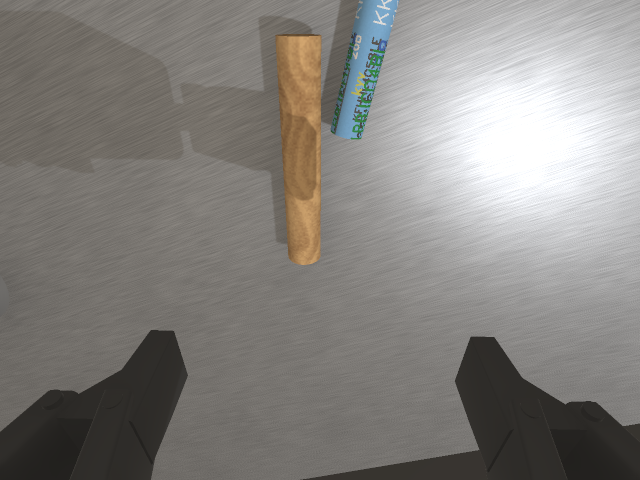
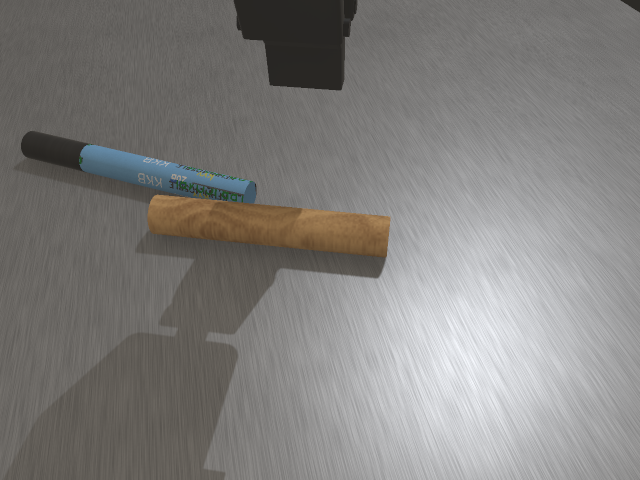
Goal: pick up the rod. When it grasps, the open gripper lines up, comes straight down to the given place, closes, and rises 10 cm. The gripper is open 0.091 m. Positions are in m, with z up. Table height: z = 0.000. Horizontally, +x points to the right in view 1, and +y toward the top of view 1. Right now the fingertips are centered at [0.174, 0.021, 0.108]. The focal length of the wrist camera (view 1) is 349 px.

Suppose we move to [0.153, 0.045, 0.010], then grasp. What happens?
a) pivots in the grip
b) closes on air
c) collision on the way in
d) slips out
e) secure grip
e
